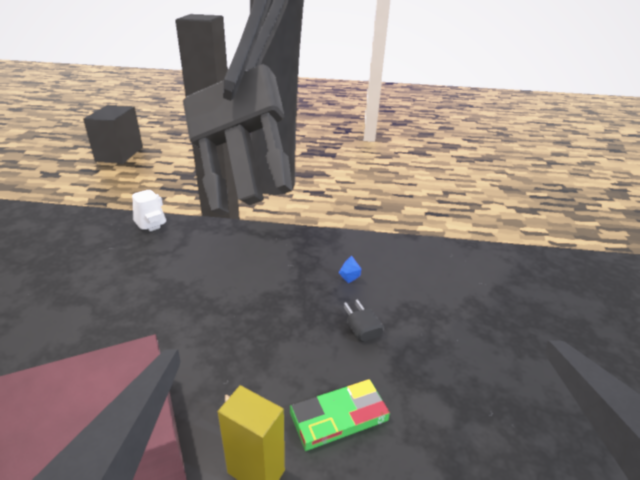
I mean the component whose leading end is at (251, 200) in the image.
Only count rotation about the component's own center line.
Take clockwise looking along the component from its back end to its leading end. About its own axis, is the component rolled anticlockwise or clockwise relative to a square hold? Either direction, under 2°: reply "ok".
clockwise
